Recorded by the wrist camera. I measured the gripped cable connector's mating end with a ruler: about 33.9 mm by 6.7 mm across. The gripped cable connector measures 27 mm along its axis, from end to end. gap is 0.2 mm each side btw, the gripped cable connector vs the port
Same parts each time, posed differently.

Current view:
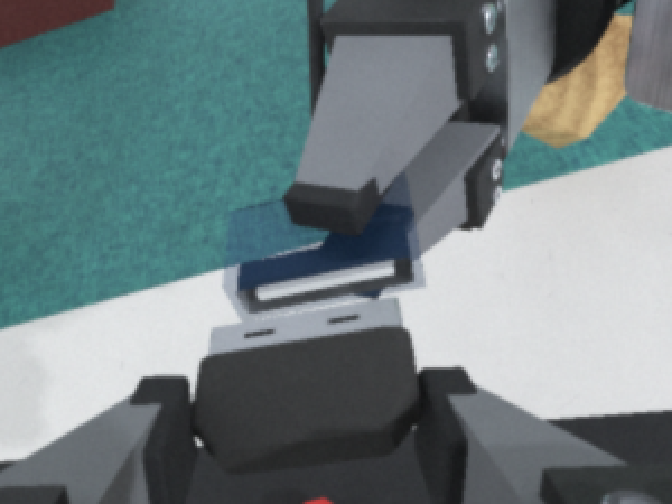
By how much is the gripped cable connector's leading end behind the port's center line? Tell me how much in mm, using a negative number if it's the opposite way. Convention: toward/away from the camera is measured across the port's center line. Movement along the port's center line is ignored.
-2.3
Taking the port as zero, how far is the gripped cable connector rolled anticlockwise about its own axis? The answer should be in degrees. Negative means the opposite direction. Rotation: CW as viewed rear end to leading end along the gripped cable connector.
-0.9
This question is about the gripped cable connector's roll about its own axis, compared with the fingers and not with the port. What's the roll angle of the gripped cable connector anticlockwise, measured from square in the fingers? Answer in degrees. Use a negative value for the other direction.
14.0
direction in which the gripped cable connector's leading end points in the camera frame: [0.00, -0.75, 0.66]

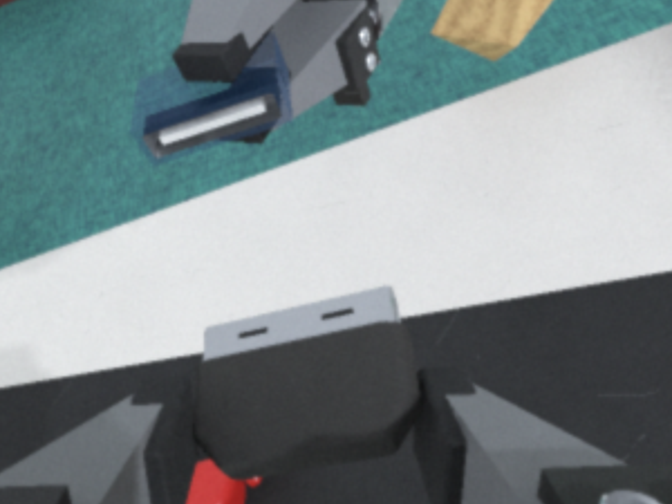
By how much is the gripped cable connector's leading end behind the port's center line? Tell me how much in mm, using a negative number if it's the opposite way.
-7.5
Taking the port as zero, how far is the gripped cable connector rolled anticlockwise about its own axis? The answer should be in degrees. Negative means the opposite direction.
0.0
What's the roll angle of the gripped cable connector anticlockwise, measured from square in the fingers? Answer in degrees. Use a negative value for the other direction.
17.4
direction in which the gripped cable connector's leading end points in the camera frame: [-0.06, -0.84, 0.54]
